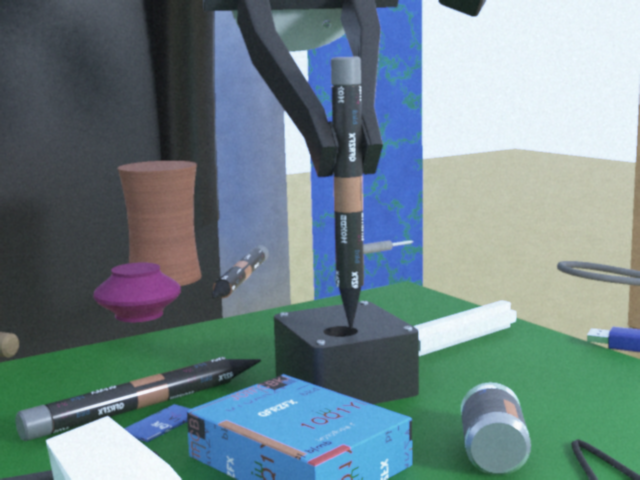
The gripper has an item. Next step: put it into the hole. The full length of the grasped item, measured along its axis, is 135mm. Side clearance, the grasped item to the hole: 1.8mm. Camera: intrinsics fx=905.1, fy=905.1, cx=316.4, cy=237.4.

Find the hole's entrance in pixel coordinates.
(340, 331)
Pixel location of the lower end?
(350, 328)
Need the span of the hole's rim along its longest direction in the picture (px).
35 px
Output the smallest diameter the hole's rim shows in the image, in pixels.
11 px
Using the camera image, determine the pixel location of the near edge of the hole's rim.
(340, 336)
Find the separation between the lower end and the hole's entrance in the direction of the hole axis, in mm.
2.0 mm
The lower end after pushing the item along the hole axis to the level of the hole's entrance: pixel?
(350, 332)
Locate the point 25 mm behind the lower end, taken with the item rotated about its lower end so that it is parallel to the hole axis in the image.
(349, 280)
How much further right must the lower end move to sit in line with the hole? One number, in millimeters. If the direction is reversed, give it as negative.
-5.1
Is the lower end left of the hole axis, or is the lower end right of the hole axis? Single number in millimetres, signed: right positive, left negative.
+5.1
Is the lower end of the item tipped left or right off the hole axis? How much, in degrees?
0°
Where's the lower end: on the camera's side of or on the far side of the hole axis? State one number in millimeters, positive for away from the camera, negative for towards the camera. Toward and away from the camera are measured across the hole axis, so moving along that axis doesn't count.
-1.3
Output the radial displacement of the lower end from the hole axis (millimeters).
5.3 mm
